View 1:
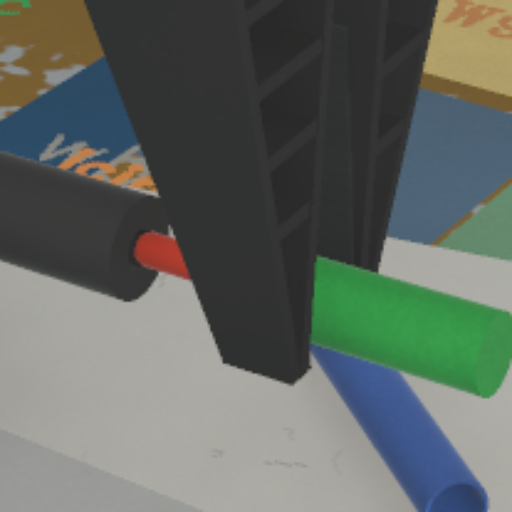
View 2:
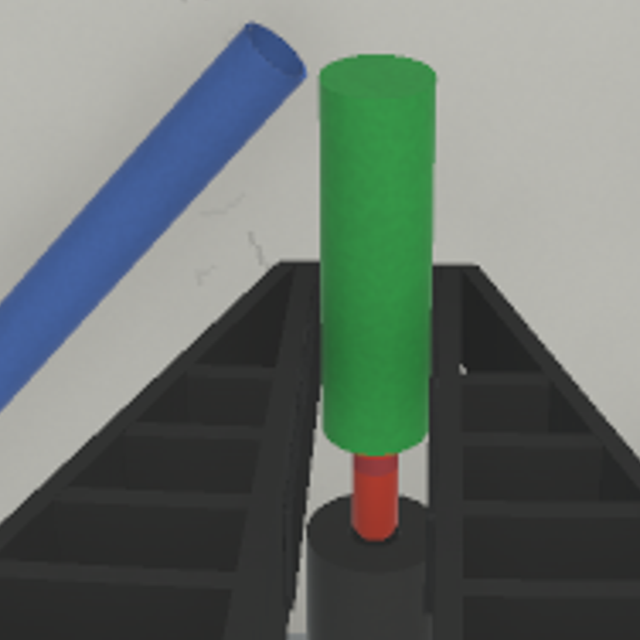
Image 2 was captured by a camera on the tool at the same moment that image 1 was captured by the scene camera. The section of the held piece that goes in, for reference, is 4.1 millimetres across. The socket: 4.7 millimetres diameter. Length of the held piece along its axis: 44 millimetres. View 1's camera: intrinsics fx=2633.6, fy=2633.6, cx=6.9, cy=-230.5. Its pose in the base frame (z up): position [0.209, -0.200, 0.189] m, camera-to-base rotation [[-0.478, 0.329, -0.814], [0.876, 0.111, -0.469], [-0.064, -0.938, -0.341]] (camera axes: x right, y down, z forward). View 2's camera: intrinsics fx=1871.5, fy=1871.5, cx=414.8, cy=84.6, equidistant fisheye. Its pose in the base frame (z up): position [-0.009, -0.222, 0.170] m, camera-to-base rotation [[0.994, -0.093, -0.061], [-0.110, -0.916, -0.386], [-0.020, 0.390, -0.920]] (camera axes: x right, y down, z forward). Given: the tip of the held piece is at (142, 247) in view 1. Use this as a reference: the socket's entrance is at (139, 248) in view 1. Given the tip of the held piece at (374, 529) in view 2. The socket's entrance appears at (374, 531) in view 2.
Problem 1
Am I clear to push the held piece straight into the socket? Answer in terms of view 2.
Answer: Yes. It's lined up and straight, so guide it straight in.
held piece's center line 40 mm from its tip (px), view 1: (458, 343)
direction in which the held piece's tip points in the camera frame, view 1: [-0.81, -0.15, 0.57]
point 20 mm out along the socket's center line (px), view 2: (378, 343)
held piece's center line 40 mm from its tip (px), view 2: (377, 125)
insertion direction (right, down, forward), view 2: [-0.02, 0.92, 0.39]
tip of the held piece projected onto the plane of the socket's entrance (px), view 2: (374, 533)
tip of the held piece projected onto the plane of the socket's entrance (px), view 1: (139, 246)
